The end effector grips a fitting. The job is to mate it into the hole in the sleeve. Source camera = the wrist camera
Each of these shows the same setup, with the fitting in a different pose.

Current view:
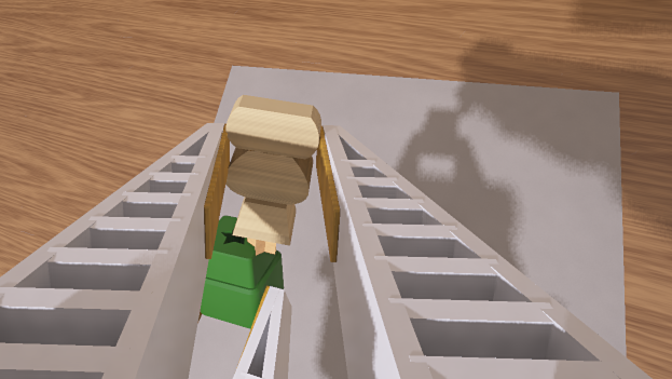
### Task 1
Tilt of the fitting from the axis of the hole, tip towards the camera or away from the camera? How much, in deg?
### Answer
away, 13 degrees
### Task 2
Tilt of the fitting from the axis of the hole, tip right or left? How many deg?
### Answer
left, 7 degrees
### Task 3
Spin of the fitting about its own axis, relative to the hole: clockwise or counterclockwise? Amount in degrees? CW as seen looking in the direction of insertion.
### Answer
counterclockwise, 14 degrees
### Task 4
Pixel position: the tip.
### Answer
(263, 244)
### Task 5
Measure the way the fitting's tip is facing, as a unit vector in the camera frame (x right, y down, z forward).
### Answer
[-0.06, 0.85, 0.53]

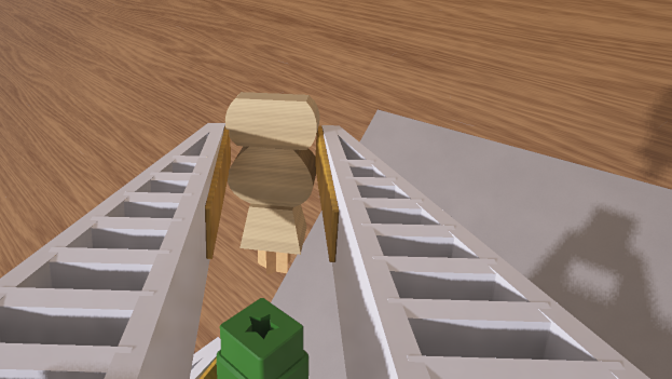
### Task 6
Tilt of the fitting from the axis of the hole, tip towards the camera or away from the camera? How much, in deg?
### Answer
0 degrees
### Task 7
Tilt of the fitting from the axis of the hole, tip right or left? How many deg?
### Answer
0 degrees
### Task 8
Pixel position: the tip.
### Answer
(275, 265)
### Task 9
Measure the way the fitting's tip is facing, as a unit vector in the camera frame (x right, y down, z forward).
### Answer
[0.02, 0.96, 0.29]

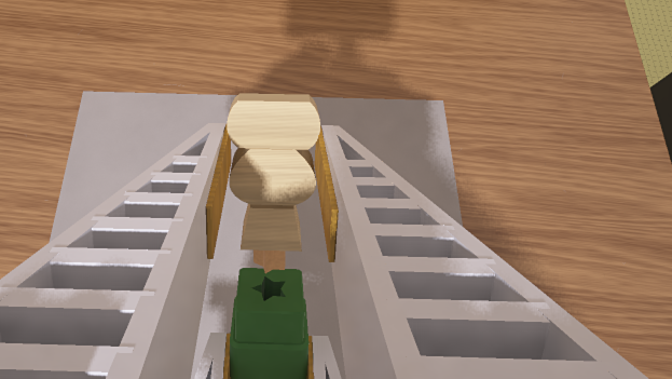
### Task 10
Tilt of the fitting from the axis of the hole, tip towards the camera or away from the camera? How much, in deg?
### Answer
0 degrees
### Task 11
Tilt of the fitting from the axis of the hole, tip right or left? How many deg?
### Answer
0 degrees
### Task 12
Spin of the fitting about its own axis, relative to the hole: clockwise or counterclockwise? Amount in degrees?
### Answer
0 degrees
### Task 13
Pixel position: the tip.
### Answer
(270, 263)
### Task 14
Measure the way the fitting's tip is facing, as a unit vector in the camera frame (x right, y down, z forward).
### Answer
[-0.01, 0.95, 0.32]

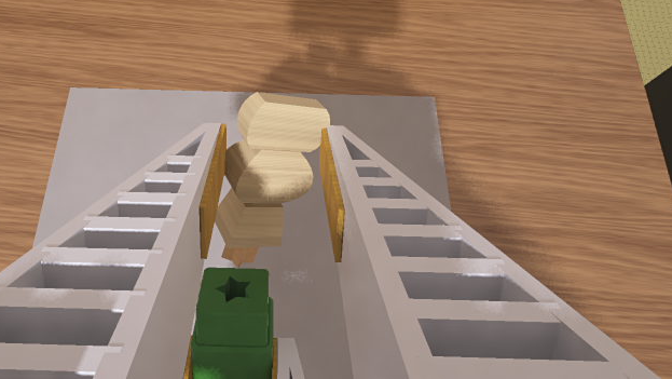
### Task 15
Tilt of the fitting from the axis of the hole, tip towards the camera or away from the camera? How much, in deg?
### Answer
away, 2 degrees
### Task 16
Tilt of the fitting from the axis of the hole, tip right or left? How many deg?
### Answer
left, 17 degrees
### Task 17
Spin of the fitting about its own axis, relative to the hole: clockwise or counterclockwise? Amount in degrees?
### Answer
counterclockwise, 26 degrees
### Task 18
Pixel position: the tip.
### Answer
(236, 256)
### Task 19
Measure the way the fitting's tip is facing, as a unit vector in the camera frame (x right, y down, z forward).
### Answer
[-0.30, 0.90, 0.33]

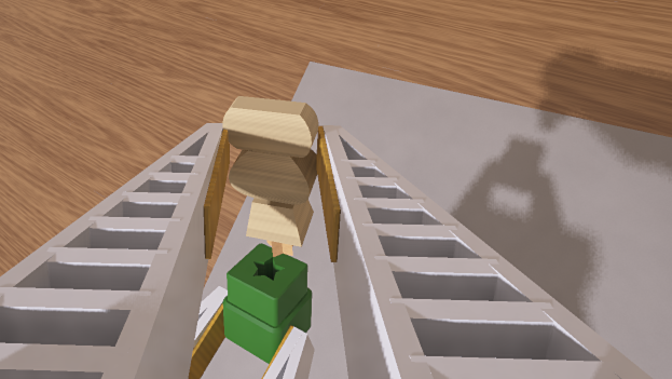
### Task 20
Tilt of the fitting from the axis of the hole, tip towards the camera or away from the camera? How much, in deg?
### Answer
away, 9 degrees
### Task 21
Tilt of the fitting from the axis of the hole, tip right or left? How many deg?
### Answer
right, 4 degrees
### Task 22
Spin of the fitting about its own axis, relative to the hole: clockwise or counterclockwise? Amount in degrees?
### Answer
counterclockwise, 16 degrees
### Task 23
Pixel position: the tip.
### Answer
(282, 246)
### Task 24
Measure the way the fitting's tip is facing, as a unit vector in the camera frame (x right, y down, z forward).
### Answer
[0.09, 0.86, 0.51]

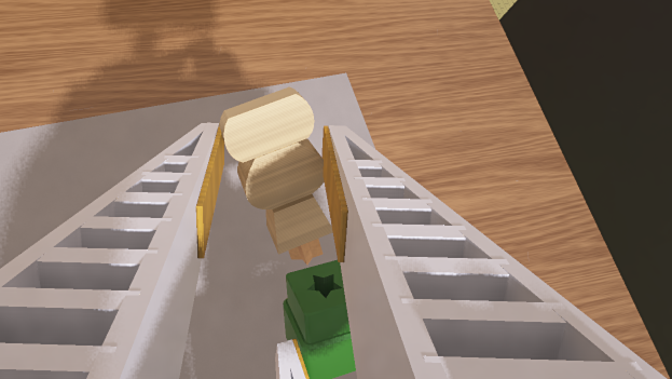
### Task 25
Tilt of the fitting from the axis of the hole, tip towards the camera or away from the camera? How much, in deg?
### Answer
away, 4 degrees
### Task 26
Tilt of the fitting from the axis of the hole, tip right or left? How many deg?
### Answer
right, 11 degrees
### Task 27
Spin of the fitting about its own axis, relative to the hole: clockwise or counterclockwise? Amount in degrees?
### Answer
clockwise, 3 degrees
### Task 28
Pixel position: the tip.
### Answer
(307, 253)
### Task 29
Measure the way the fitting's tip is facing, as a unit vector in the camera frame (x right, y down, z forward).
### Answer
[0.27, 0.88, 0.38]

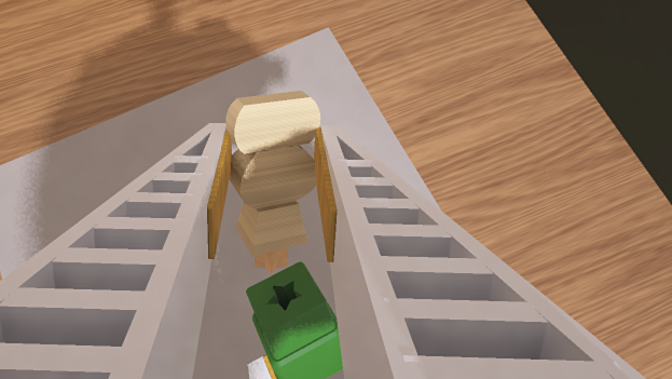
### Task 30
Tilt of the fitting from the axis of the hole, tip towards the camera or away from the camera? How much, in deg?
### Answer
towards, 2 degrees
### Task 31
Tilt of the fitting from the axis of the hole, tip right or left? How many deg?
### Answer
left, 19 degrees
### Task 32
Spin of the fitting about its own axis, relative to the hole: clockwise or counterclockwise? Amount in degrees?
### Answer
counterclockwise, 3 degrees
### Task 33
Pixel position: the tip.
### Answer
(270, 263)
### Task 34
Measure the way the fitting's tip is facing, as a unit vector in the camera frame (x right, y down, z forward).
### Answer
[-0.01, 0.95, 0.32]

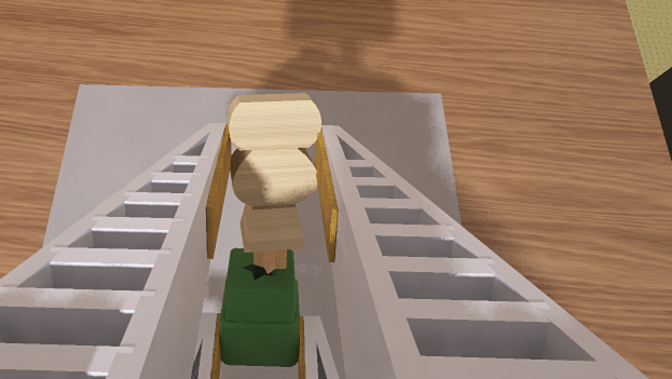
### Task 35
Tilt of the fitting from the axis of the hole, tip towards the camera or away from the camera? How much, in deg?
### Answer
0 degrees
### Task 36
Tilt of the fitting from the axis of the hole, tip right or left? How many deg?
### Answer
0 degrees
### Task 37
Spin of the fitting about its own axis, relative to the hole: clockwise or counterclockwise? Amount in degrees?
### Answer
counterclockwise, 9 degrees
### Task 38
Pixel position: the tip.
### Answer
(270, 263)
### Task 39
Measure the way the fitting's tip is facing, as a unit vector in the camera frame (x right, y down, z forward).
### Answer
[-0.01, 0.95, 0.32]
